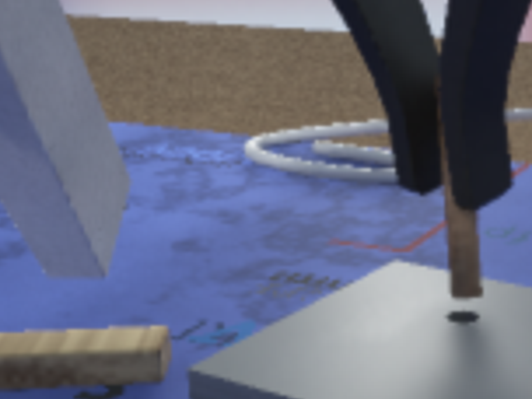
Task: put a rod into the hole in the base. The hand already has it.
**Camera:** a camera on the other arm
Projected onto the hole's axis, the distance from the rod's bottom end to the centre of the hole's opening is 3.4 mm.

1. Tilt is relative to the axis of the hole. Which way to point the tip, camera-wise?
Away from the camera.
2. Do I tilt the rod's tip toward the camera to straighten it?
No.
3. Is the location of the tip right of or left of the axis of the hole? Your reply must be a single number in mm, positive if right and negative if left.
0.8
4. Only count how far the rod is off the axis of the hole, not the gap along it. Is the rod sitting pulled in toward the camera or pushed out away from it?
Pushed out away from the camera, 3.1 mm.
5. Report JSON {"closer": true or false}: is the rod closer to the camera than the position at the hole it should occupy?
{"closer": false}
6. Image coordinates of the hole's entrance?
[463, 316]
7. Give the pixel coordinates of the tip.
[466, 296]
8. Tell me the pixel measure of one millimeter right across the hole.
4.8
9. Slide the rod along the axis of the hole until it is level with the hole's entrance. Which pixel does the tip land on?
[466, 311]
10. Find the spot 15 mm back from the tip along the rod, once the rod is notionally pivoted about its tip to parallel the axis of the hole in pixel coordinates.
[466, 227]
